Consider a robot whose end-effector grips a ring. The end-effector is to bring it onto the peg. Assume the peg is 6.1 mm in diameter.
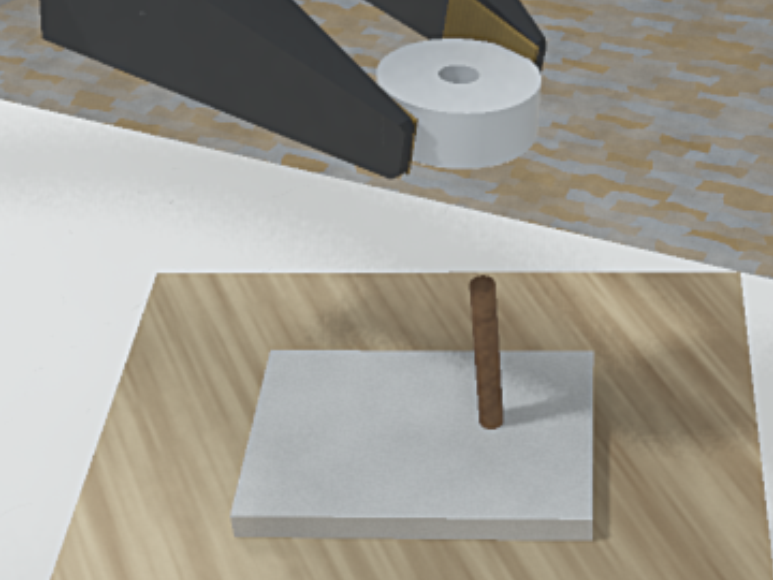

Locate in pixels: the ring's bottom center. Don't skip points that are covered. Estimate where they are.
(456, 129)
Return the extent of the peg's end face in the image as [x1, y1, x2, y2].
[469, 275, 495, 292]
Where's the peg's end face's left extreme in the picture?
(469, 284)
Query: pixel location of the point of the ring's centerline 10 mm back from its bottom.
(458, 88)
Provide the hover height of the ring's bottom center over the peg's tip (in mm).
41 mm
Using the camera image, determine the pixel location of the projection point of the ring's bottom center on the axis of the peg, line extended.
(472, 136)
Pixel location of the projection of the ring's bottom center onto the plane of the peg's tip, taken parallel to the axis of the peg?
(467, 275)
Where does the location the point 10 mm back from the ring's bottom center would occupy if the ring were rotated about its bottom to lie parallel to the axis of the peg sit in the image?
(453, 90)
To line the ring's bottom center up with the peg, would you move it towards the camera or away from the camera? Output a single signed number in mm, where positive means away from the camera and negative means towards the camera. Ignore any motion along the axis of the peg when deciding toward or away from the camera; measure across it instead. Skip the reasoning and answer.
-3
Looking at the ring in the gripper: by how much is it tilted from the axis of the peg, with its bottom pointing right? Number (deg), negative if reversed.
-6
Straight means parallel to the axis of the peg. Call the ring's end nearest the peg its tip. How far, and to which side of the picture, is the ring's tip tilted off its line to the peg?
6° to the left
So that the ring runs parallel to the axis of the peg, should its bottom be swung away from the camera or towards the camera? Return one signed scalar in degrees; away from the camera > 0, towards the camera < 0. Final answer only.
6
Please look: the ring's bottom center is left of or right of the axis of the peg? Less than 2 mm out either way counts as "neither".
Left
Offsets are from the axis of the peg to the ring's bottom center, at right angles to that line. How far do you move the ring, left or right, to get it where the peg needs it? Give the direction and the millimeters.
3 mm right
